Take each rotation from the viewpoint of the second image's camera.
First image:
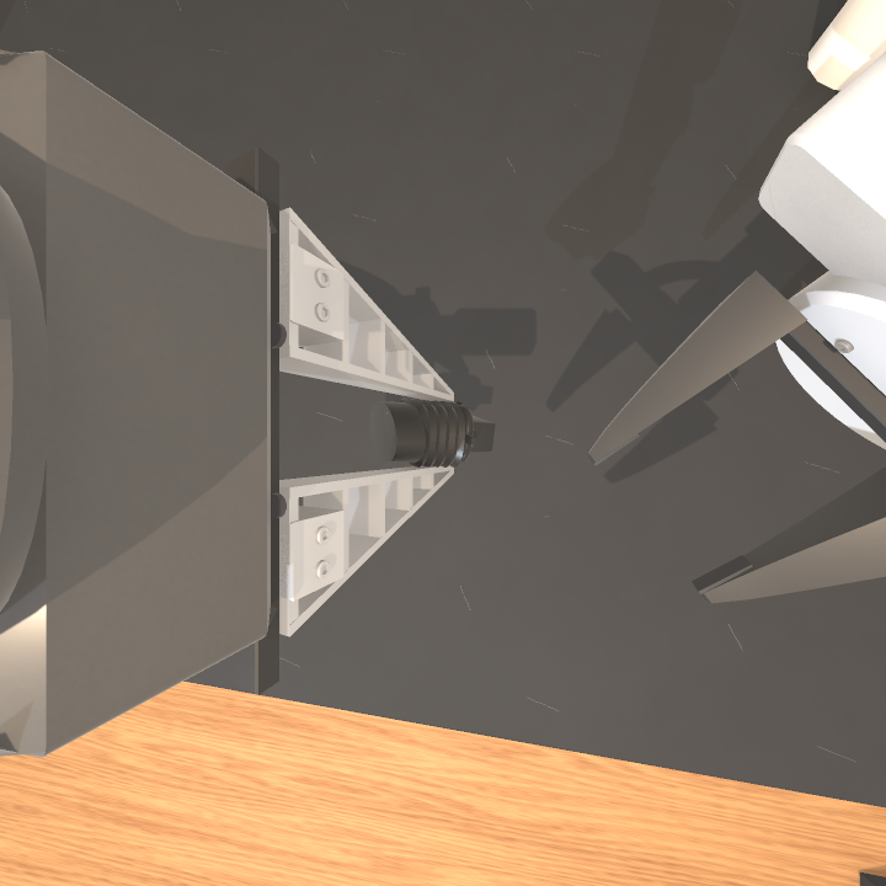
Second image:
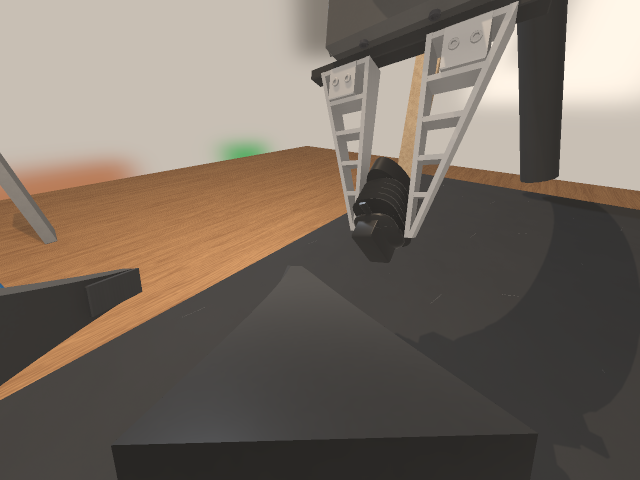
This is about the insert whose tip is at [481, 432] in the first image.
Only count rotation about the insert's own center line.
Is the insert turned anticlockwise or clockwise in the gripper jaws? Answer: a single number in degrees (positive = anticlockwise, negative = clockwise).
13
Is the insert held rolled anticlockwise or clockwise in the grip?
Anticlockwise
